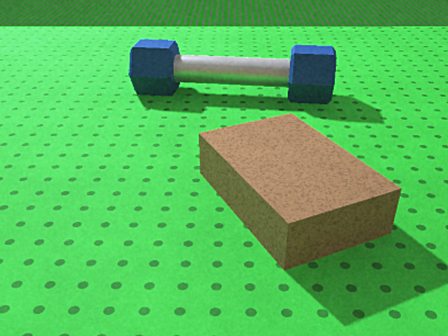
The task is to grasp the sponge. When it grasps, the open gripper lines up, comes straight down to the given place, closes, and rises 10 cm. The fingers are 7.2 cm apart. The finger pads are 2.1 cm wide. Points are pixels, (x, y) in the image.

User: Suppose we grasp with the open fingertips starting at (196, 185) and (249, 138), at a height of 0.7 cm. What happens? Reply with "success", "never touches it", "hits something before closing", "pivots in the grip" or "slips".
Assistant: slips
